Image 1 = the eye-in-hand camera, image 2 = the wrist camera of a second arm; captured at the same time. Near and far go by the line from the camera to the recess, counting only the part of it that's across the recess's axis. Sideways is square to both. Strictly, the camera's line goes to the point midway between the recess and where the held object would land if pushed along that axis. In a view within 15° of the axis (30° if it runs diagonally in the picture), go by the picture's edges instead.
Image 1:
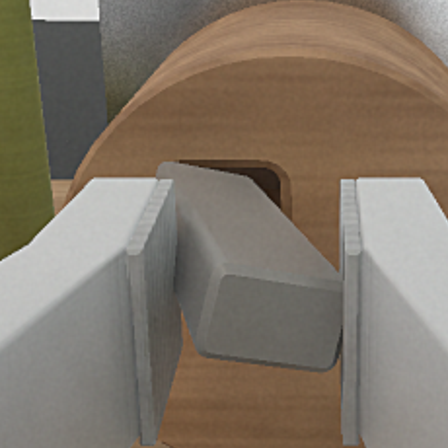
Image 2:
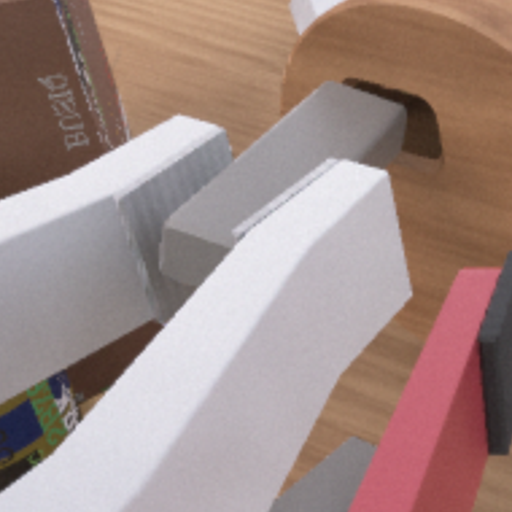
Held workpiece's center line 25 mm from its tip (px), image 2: (302, 176)
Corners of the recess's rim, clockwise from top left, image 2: (344, 84), (427, 105), (437, 168), (357, 145)
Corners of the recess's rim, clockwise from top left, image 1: (167, 170), (279, 171), (280, 244), (171, 243)
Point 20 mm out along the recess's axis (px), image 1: (207, 258)
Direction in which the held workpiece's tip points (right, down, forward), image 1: [-0.27, -0.19, 0.94]
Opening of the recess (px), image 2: (391, 126)
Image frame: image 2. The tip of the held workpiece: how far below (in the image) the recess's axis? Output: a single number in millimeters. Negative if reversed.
-4
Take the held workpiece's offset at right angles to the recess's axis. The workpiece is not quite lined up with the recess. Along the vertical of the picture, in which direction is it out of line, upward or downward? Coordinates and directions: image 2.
Upward
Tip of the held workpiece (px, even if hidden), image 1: (200, 198)
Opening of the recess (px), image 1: (224, 207)
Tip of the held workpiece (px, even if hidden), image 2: (364, 116)
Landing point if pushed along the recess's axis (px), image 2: (373, 109)
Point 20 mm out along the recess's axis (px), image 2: (317, 179)
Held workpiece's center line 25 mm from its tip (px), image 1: (227, 241)
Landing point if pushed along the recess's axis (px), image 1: (202, 193)
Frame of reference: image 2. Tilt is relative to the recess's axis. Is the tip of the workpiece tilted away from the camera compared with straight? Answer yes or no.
yes
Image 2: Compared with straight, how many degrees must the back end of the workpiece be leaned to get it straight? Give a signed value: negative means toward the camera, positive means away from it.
+18°
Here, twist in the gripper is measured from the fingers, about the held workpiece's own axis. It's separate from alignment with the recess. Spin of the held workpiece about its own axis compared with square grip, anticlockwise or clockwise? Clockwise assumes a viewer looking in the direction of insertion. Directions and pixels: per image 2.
Clockwise
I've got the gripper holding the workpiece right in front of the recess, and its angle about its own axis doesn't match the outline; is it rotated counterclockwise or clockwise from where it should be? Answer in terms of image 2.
It's rotated 16° clockwise from where it should be.
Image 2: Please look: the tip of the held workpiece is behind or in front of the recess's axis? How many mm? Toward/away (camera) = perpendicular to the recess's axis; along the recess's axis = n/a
1 mm behind
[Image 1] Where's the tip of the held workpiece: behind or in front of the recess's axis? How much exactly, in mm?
1 mm in front
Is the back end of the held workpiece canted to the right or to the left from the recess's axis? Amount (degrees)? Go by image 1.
14 degrees right
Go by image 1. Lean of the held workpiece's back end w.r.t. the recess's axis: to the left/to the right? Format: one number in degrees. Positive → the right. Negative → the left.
+14
